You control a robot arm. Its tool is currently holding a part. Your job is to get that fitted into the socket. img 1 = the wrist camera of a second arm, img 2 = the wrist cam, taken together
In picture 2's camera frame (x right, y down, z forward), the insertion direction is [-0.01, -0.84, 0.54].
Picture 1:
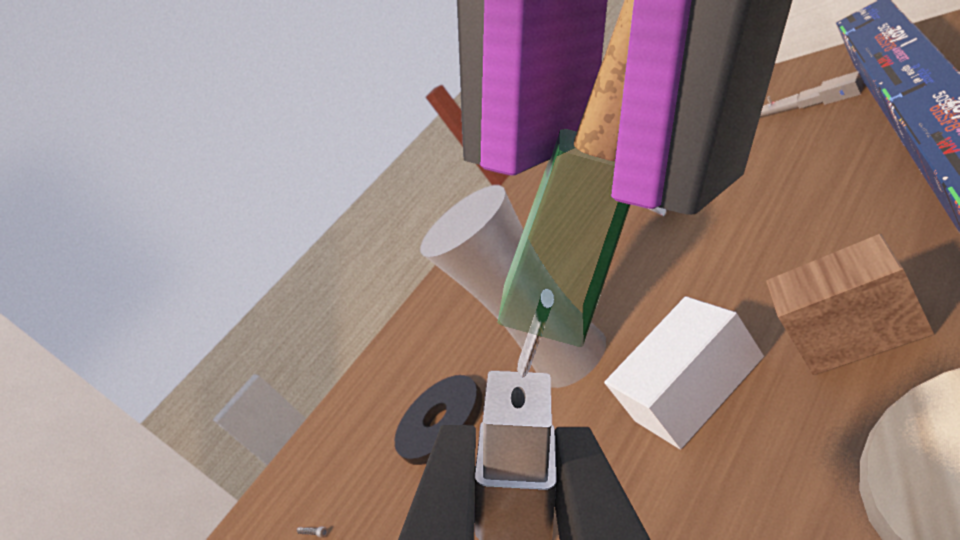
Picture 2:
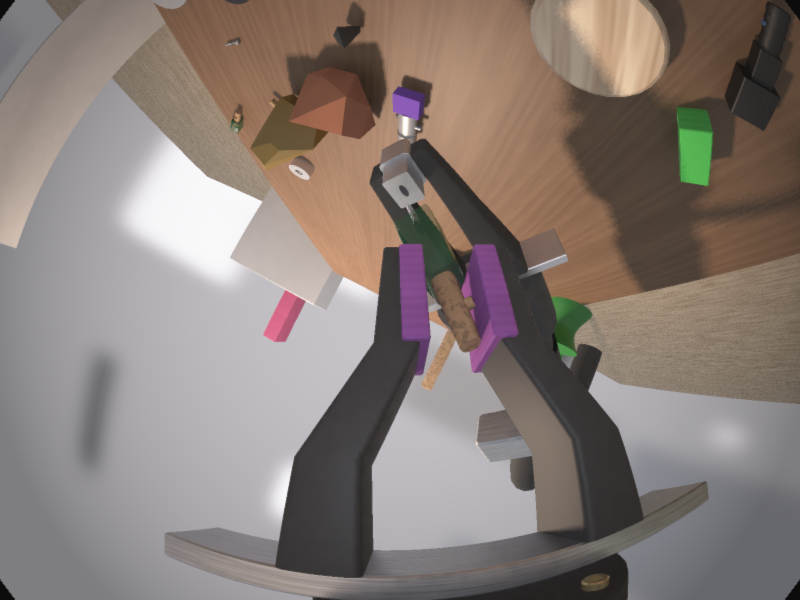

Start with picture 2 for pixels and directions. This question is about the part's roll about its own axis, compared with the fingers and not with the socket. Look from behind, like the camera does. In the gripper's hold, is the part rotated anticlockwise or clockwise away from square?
It's rotated anticlockwise by 29.5 degrees.
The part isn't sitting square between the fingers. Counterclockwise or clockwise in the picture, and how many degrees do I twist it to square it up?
Clockwise, 29.5°
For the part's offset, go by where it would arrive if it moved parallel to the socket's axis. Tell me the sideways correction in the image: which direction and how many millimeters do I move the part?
Left, 2.0 mm
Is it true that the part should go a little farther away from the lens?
No
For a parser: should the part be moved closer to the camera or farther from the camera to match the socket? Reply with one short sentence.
It should be moved closer to the camera.
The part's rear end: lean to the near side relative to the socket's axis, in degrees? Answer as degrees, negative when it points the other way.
+5.7
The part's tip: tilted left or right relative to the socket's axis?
Left
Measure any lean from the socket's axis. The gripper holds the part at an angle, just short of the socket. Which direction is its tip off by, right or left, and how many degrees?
Left, 12.8 degrees
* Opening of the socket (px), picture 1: (518, 397)
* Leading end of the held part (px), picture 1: (522, 369)
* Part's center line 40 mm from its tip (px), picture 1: (598, 150)
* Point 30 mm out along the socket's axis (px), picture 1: (523, 246)
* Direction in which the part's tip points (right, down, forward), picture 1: [-0.24, 0.85, 0.47]
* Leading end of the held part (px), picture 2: (410, 208)
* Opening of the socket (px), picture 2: (404, 190)
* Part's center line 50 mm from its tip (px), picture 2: (454, 306)
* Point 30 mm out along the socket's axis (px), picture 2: (405, 243)
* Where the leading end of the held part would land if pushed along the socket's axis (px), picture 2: (409, 195)
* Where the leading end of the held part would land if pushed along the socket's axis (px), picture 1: (521, 408)
